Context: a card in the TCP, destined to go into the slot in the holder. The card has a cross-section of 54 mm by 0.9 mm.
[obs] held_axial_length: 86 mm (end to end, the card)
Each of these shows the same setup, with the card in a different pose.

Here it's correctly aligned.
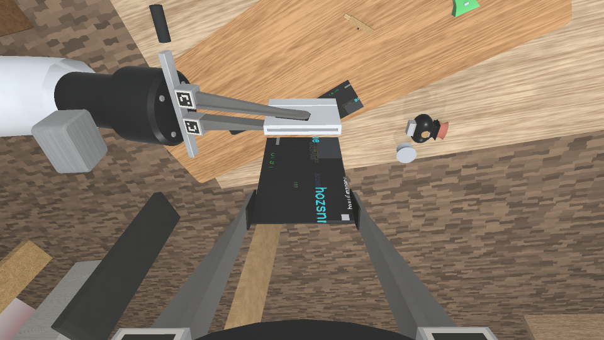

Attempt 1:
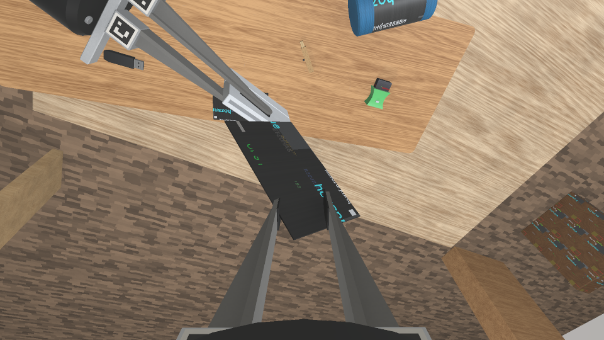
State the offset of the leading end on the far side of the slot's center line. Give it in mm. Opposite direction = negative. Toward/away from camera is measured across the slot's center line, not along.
-8.4

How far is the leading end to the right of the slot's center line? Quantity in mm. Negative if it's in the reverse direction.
-0.5

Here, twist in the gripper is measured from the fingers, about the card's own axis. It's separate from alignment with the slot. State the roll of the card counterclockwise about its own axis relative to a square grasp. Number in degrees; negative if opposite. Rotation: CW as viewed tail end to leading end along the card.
-33

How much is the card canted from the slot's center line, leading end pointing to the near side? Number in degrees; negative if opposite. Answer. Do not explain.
+19

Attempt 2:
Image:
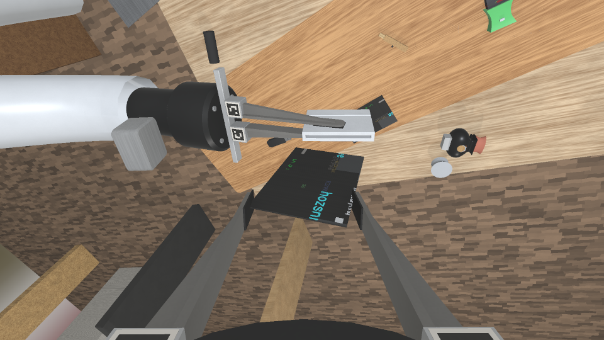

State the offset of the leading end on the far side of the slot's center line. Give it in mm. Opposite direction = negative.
-1.3

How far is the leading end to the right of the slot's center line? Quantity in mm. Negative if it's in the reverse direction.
-6.8

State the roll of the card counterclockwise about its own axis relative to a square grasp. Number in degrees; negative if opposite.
-2

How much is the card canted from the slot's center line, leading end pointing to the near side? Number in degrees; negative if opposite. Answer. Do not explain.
-7

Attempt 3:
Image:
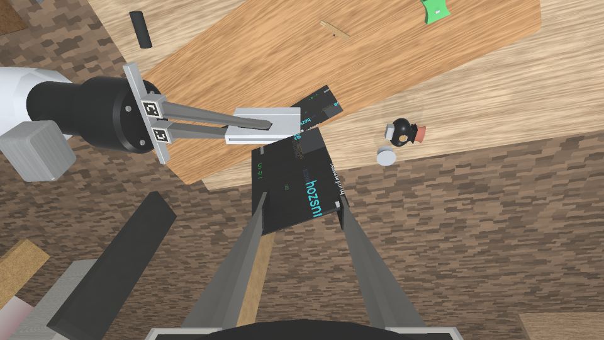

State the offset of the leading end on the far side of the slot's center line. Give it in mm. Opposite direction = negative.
-13.2

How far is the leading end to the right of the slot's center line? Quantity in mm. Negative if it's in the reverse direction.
+16.9

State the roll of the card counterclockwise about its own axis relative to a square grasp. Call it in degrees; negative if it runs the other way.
+17

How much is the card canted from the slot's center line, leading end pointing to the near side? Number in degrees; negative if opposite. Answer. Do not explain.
-2

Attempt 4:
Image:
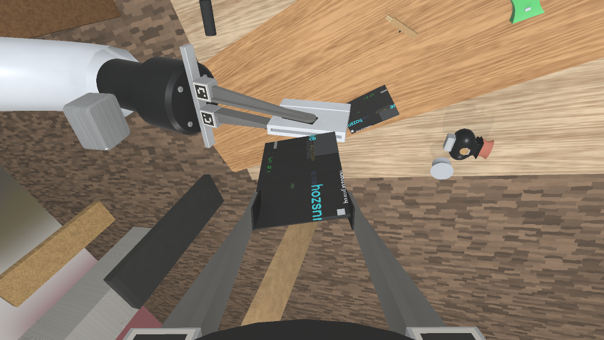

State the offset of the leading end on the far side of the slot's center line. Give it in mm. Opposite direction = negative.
+1.4

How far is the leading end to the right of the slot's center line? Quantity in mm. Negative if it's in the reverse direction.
-2.7

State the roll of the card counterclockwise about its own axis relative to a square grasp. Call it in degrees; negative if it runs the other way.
+11

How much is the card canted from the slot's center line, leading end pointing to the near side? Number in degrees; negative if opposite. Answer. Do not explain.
-4

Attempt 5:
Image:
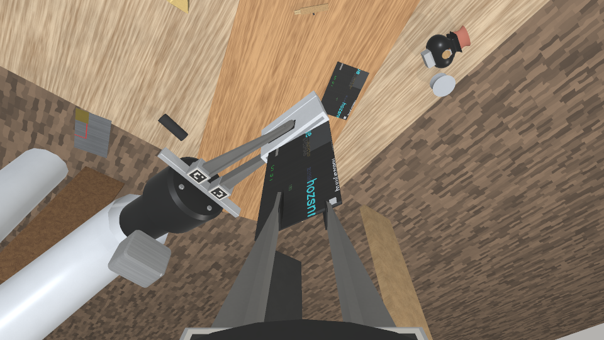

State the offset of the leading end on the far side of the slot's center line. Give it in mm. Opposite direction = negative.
-2.7

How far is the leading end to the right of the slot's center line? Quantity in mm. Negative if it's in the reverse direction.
+2.8

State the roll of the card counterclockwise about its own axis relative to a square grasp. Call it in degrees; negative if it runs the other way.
+32

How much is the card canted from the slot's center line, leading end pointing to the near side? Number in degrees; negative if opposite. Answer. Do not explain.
+4

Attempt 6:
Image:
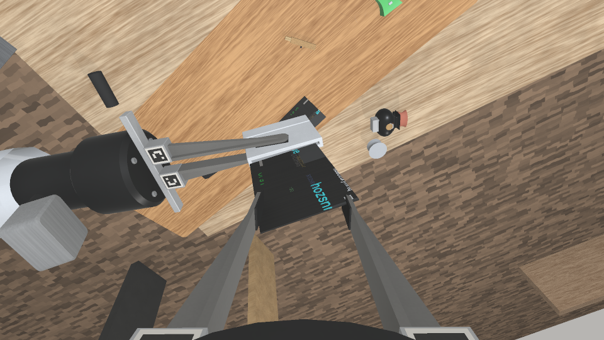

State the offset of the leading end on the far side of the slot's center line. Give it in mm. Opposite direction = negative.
-1.8

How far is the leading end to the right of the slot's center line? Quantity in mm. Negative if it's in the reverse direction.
-2.7

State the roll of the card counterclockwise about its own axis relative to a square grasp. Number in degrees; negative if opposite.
+13

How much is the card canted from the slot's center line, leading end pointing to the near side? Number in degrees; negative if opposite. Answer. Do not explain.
-6

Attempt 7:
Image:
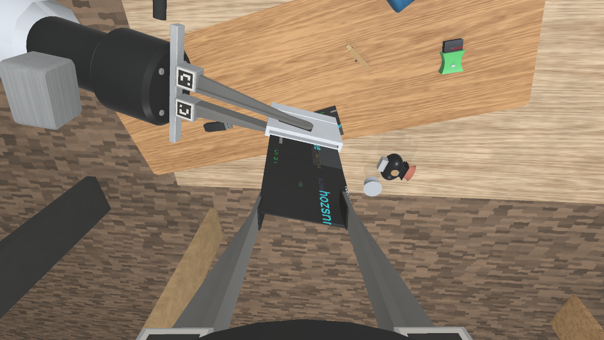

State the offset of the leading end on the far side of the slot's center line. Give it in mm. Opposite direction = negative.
+0.6

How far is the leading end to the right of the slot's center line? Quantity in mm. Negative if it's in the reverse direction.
-0.1

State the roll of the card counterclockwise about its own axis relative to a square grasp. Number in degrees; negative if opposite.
-15

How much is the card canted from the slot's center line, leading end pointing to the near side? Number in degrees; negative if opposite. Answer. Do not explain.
0
